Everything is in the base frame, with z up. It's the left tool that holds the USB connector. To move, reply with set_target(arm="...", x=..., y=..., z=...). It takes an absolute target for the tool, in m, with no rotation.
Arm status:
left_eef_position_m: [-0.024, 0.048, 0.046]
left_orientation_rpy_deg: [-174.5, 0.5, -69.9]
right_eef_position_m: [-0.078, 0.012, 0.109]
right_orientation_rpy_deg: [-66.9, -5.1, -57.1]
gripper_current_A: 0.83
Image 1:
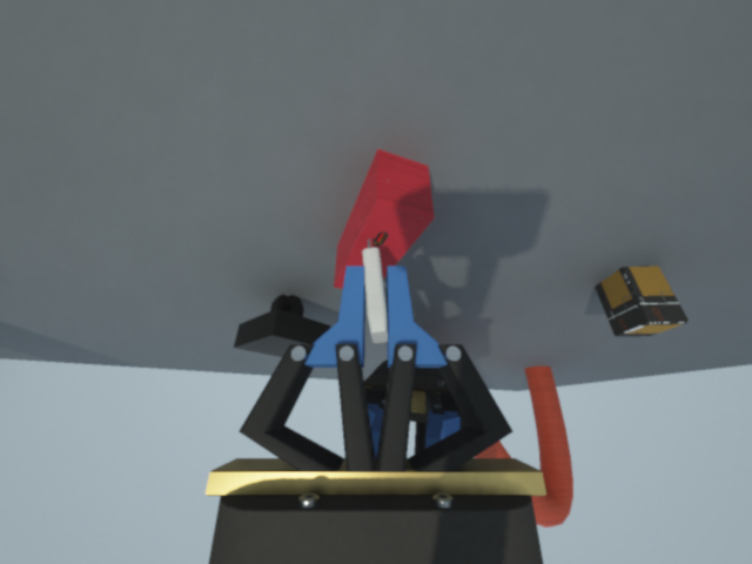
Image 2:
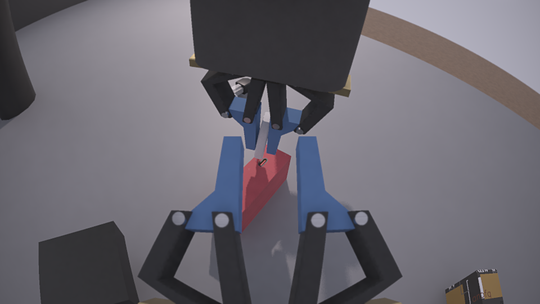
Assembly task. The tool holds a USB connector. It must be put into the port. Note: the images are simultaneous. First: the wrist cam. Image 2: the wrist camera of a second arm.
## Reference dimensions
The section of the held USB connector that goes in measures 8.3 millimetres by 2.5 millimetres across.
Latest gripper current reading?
0.83 A
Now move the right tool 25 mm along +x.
set_target(arm="right", x=-0.053, y=0.012, z=0.109)
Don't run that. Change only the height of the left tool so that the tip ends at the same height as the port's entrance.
set_target(arm="left", x=-0.024, y=0.048, z=0.044)
